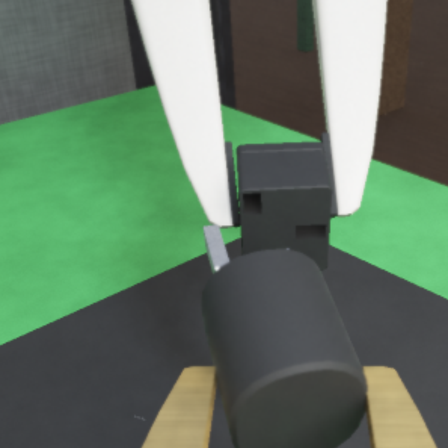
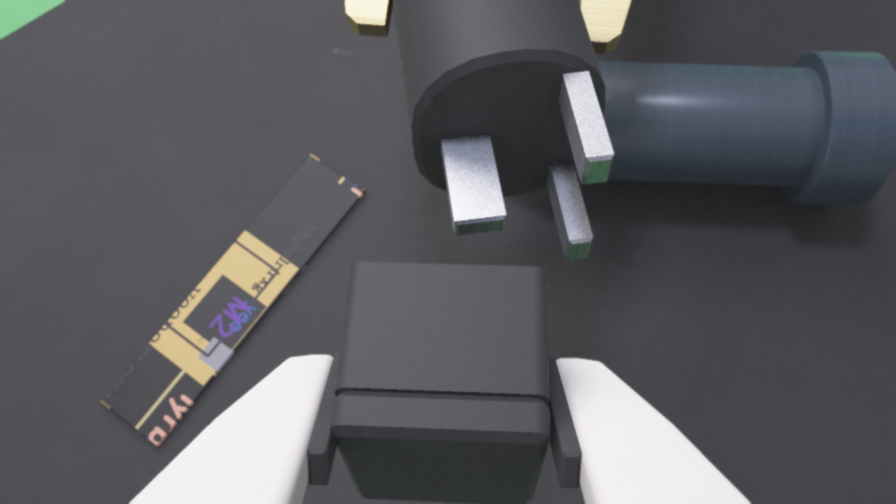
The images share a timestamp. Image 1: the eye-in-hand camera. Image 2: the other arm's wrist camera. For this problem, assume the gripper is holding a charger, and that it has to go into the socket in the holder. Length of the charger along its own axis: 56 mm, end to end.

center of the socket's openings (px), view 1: (285, 233)
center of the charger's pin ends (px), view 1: (248, 259)
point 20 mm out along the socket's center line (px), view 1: (291, 279)
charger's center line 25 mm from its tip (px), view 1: (269, 322)
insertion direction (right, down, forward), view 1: [-0.08, -0.75, 0.65]
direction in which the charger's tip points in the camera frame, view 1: [-0.26, -0.73, 0.63]
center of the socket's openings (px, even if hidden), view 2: (449, 315)
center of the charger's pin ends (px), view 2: (528, 221)
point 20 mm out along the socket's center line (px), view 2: (455, 206)
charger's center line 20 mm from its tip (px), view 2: (506, 124)
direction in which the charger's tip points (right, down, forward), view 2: [0.13, 0.84, -0.52]
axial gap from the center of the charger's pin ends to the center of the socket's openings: 1.50 cm
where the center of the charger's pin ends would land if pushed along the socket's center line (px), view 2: (528, 307)
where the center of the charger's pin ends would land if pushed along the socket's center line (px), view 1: (246, 225)
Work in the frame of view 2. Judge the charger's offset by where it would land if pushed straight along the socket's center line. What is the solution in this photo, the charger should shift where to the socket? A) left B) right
A
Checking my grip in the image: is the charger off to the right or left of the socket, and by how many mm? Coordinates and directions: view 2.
Right, 11.6 mm
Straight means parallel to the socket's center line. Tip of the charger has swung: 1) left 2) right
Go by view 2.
2
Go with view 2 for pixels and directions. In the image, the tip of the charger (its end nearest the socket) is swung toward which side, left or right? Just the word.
right
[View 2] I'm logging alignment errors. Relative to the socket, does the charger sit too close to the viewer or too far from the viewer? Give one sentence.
It sits too close to the viewer.
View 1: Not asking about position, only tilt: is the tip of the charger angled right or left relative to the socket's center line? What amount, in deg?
10° left
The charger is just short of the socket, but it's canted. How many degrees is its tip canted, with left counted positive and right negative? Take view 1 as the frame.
+10°
